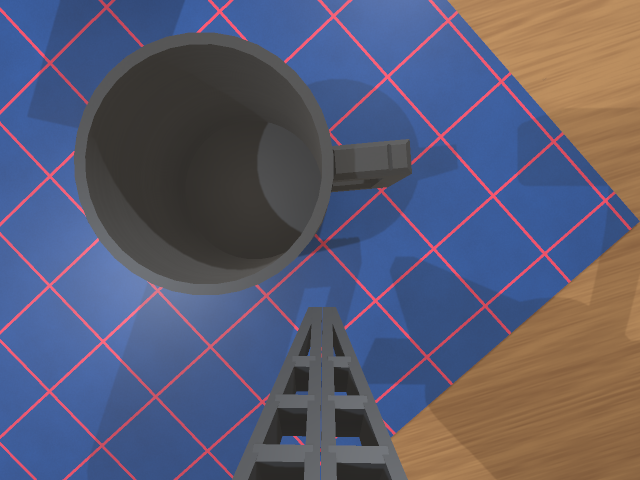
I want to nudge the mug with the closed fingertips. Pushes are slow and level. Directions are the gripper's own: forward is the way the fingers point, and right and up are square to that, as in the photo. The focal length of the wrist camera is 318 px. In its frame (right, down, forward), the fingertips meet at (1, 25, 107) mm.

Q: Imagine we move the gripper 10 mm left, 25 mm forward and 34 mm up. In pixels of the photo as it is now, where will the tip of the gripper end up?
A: (293, 187)

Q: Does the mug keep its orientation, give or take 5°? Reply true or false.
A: false

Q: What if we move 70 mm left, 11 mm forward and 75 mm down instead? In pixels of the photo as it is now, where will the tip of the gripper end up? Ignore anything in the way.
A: (185, 388)

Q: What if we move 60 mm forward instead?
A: (323, 214)

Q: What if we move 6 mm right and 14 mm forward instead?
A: (339, 284)

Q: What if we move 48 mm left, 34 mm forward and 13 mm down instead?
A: (216, 271)

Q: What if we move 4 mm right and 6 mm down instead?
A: (333, 324)

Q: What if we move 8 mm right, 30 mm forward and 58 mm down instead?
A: (336, 338)
